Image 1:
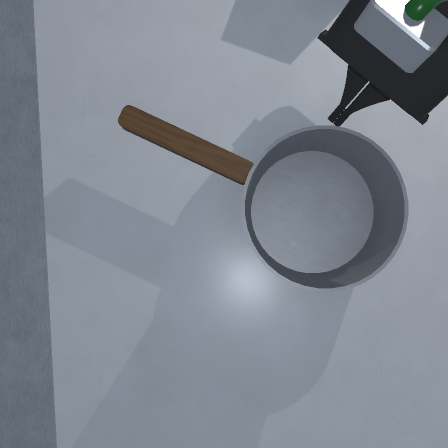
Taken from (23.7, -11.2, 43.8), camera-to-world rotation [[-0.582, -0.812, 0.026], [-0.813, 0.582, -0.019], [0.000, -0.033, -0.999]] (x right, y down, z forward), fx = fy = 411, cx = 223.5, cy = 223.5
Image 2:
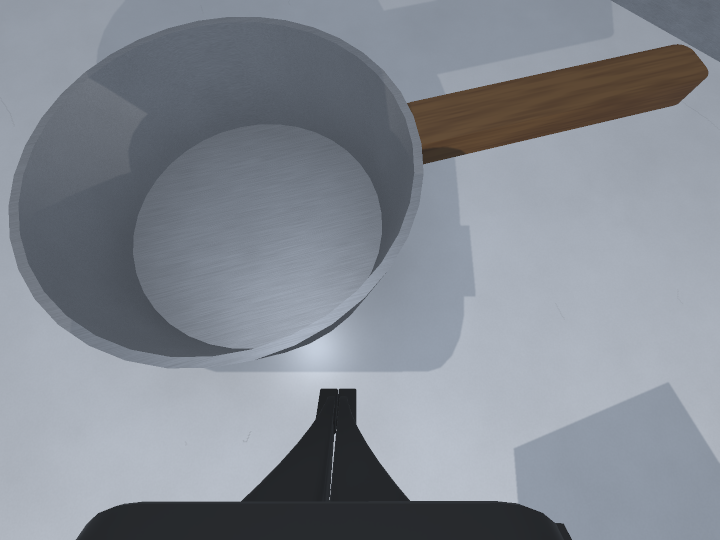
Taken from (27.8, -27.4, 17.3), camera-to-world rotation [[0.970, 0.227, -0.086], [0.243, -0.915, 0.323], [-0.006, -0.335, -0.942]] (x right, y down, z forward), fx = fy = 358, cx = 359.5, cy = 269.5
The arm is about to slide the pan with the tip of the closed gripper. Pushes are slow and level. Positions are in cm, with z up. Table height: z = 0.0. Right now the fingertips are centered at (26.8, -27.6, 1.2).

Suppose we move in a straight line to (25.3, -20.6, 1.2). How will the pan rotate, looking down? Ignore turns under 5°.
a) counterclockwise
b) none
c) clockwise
a

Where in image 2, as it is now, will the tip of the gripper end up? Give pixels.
(344, 241)

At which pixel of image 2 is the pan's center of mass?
(266, 203)

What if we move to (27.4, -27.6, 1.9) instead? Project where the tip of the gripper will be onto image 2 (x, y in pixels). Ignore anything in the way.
(350, 398)
